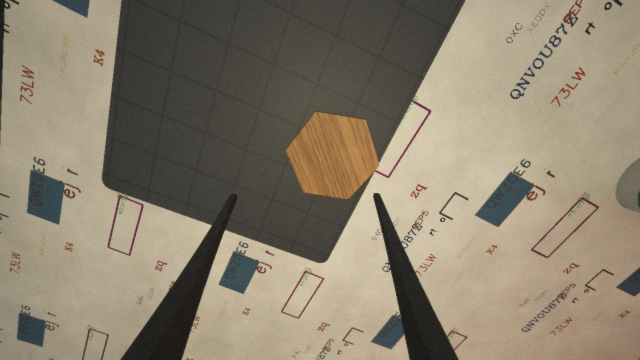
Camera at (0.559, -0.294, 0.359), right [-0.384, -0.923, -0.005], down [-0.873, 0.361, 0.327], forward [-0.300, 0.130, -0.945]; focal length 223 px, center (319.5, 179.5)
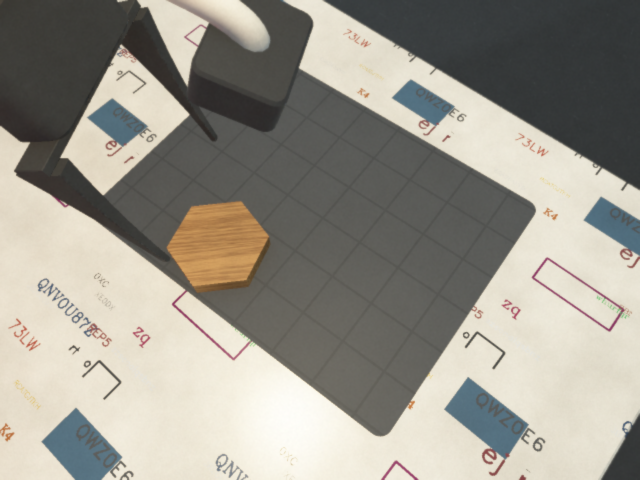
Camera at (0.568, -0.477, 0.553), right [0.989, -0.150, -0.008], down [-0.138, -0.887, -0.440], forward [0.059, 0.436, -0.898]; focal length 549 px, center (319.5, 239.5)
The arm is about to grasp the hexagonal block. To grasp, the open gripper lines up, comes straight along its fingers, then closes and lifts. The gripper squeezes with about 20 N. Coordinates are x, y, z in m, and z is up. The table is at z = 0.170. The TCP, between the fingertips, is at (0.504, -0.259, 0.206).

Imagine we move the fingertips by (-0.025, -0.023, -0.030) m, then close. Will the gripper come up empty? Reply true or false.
true

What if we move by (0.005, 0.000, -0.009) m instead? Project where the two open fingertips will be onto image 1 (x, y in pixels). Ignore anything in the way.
(237, 185) and (368, 184)

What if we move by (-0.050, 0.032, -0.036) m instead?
(247, 235) and (350, 235)

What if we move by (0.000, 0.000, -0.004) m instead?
(238, 193) and (372, 192)

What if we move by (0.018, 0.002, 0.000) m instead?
(221, 176) and (362, 175)

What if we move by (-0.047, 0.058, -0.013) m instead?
(210, 257) and (324, 256)

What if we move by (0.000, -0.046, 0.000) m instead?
(293, 173) and (434, 172)

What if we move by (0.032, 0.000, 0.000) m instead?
(214, 157) and (359, 156)
